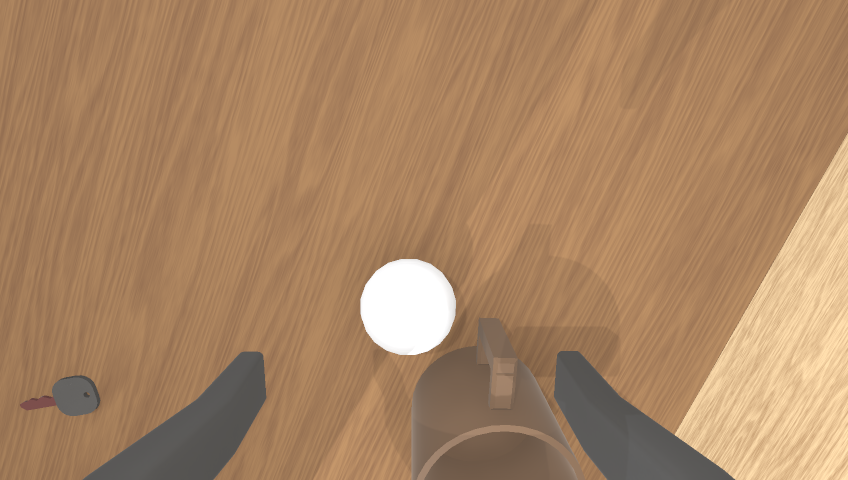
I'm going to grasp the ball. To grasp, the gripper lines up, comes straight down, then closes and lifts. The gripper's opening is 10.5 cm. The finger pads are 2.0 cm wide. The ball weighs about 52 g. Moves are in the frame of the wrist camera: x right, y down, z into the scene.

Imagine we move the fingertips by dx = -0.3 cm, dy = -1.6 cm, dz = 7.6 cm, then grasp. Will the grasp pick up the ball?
No

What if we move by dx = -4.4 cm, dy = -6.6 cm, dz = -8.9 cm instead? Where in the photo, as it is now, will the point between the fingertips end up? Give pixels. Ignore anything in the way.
[137, 144]

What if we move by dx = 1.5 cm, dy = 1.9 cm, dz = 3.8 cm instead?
[448, 394]

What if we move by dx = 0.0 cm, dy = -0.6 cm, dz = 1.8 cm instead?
[412, 349]

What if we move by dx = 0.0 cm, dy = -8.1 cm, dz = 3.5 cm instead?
[413, 166]
